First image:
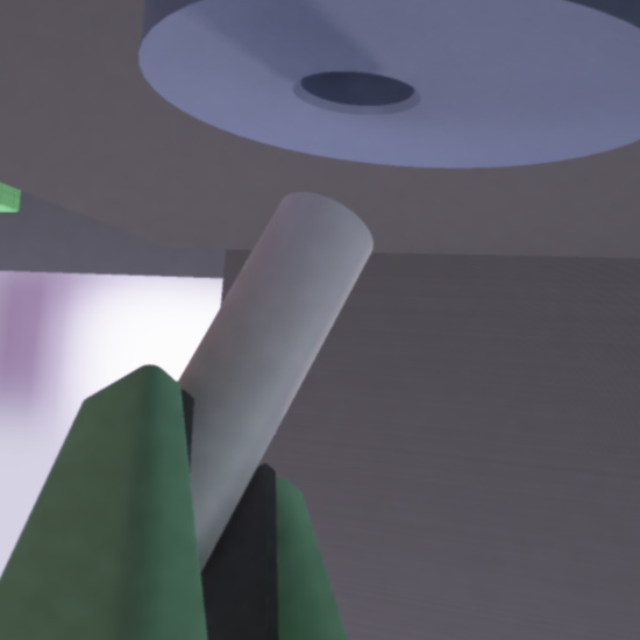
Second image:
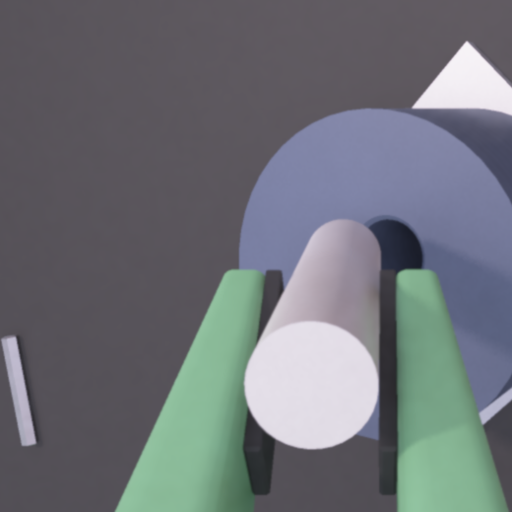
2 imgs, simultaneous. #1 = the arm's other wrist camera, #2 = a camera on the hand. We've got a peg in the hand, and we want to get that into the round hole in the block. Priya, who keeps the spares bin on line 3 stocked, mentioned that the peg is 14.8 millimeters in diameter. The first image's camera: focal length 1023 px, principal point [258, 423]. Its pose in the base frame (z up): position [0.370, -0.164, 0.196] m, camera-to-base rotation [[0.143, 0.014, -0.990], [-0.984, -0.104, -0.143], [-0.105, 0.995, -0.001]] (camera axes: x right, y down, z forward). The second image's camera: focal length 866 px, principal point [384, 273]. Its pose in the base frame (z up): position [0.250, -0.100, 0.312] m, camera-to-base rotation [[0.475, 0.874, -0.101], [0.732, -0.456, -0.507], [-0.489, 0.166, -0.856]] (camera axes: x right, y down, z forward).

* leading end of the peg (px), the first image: [325, 227]
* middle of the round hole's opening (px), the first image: [356, 94]
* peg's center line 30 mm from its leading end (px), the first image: [230, 399]
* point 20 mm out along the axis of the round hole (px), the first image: [341, 234]
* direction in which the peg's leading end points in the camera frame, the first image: [0.45, -0.83, 0.33]
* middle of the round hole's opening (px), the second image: [387, 256]
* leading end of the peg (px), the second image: [343, 256]
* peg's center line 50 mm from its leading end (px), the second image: [327, 321]
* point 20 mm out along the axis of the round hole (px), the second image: [339, 271]
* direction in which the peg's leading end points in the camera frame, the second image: [0.00, -0.20, 0.98]
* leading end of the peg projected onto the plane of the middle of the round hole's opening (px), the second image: [389, 243]
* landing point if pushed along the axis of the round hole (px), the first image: [339, 97]

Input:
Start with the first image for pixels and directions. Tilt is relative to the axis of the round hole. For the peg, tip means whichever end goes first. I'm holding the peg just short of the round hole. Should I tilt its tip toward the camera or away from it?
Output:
Toward the camera.

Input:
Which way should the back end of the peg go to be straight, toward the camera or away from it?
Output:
Away from the camera, by 22°.

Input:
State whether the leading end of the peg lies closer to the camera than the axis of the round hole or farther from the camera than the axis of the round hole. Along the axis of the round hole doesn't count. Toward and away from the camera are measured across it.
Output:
farther

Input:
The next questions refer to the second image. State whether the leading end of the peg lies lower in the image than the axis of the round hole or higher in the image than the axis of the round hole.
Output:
higher

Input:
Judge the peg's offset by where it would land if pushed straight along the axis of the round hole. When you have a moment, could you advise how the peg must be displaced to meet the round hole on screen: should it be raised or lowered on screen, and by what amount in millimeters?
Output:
Lowered, 2.7 mm
